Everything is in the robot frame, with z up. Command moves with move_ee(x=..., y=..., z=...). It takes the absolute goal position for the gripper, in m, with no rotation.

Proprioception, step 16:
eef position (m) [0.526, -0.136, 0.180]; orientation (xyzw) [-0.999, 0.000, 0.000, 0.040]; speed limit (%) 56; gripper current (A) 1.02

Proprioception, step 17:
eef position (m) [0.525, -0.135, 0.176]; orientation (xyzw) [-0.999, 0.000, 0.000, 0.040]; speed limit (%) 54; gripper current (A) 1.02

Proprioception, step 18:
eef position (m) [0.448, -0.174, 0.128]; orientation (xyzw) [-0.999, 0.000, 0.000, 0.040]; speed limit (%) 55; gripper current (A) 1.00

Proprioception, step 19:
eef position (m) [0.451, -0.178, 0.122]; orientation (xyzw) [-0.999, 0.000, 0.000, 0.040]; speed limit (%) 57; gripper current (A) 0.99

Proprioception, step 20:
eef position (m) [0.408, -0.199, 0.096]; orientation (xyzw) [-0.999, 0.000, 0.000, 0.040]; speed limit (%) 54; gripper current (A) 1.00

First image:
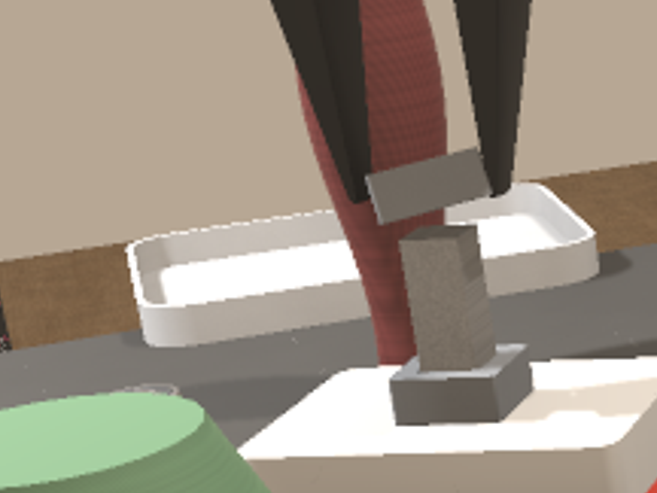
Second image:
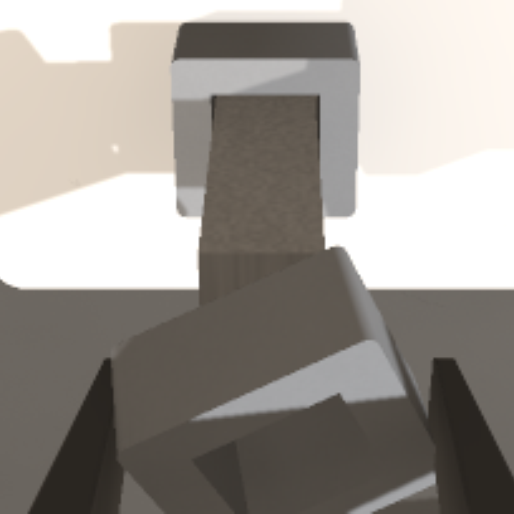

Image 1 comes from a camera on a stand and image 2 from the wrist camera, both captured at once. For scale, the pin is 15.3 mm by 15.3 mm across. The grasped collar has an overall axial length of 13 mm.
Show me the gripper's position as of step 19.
[0.451, -0.178, 0.122]
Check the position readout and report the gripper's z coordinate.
0.096 m
